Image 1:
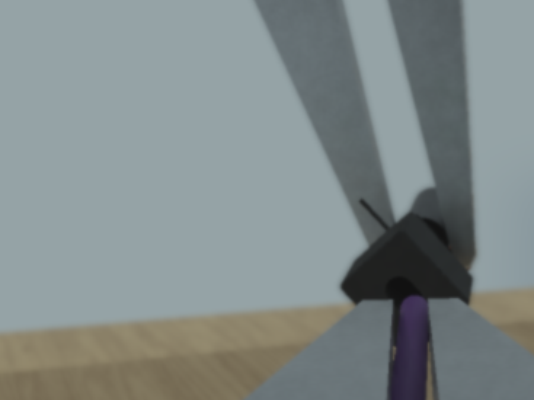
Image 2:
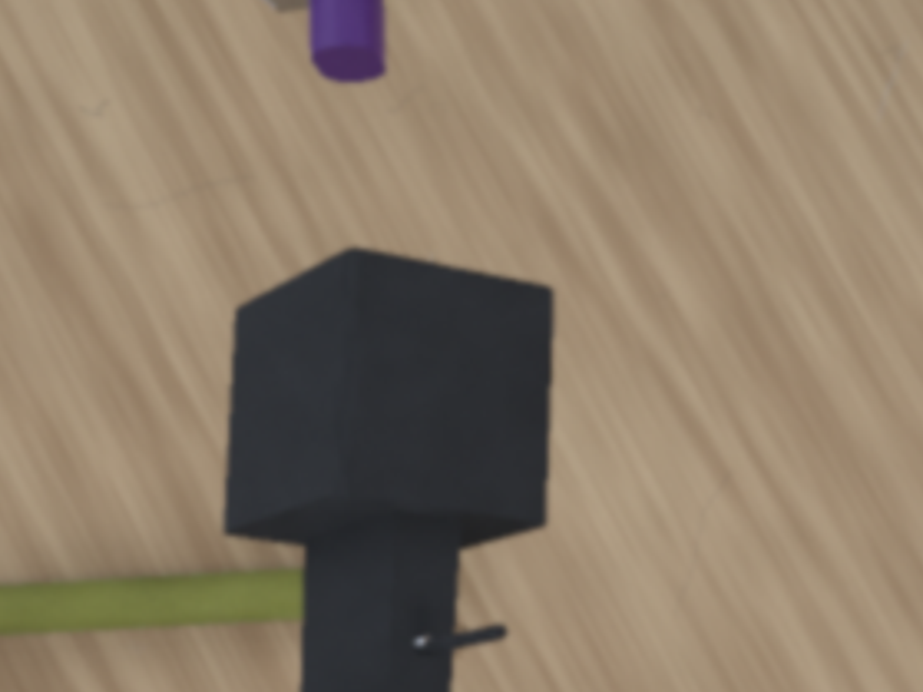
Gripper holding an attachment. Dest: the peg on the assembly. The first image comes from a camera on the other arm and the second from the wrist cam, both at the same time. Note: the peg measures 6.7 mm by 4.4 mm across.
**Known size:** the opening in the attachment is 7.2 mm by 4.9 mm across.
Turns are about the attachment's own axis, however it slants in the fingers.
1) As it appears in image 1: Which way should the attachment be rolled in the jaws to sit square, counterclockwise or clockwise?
clockwise
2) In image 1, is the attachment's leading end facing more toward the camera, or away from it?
toward
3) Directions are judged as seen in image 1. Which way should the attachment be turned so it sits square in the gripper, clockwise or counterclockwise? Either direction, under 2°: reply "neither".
clockwise
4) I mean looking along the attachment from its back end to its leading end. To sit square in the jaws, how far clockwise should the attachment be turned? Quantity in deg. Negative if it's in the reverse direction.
-28
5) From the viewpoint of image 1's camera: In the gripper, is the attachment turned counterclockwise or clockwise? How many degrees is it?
counterclockwise, 28°
